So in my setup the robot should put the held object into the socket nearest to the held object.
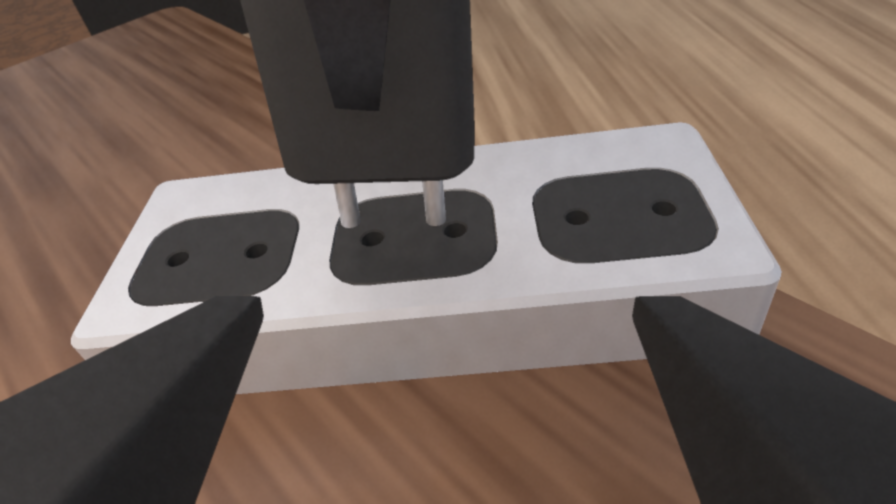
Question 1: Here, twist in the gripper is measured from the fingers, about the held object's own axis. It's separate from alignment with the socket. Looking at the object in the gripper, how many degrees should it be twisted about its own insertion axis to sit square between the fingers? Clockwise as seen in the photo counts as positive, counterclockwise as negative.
-4°
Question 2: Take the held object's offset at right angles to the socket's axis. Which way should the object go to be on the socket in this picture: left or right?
right
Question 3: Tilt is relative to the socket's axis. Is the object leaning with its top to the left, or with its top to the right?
Top to the right
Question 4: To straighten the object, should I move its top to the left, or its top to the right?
Top to the left
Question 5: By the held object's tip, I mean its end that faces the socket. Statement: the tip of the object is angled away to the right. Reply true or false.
false
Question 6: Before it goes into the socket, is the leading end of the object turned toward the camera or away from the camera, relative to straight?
toward
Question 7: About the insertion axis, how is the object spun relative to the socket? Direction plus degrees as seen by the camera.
CW 3°
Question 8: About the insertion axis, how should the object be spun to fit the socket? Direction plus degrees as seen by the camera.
CCW 3°
